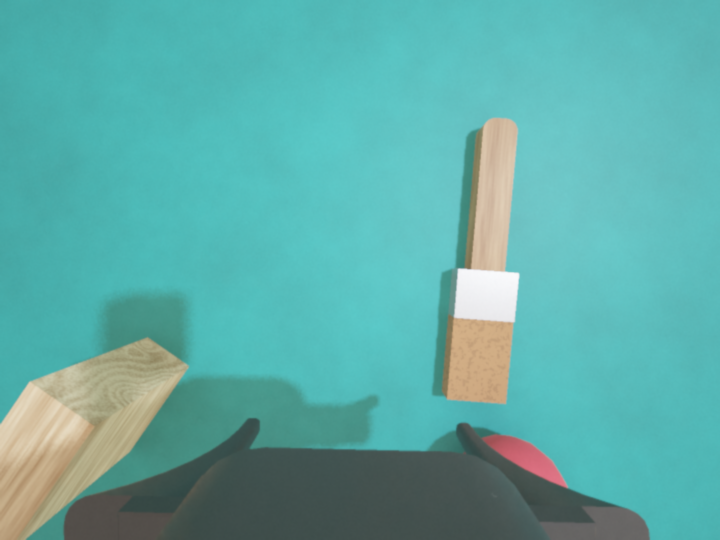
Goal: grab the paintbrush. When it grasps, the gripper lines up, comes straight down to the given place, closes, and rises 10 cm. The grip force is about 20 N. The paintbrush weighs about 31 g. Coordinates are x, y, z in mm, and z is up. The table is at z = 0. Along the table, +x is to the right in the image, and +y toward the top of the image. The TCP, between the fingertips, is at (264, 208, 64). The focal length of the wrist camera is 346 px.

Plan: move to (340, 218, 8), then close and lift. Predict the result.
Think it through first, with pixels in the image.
Open fingertips: (427, 358) and (566, 361)
Their height above the table: 8 mm
Way in: clear.
The fingers overlap it by 4 mm from their tips.
Width at the pads: 31 mm
Once gripped, the pads press on it head-on.
Weight: about 31 g
Center of mass: (483, 276), 46 mm horizontally from the middle of where it's gripped
The pads can hold that.
Answer: It's held firmly, and lifts cleanly.
